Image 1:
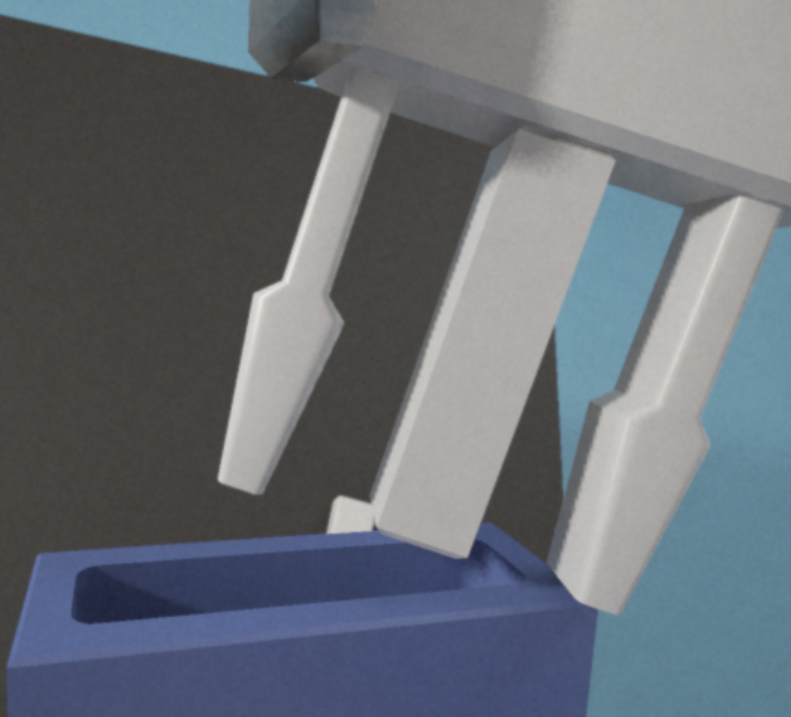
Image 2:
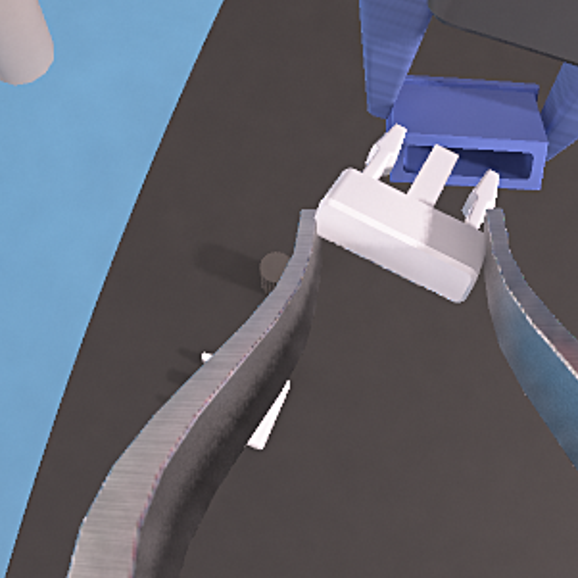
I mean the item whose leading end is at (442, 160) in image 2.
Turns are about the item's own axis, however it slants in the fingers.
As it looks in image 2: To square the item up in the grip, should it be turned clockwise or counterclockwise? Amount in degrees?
counterclockwise, 21 degrees
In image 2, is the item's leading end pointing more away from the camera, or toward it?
away
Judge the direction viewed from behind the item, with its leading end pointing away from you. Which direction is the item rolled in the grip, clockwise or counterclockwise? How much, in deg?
clockwise, 21 degrees
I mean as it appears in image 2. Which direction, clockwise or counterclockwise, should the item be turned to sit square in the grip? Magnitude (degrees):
counterclockwise, 21 degrees
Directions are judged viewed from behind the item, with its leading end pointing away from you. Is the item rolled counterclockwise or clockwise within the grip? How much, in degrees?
clockwise, 21 degrees
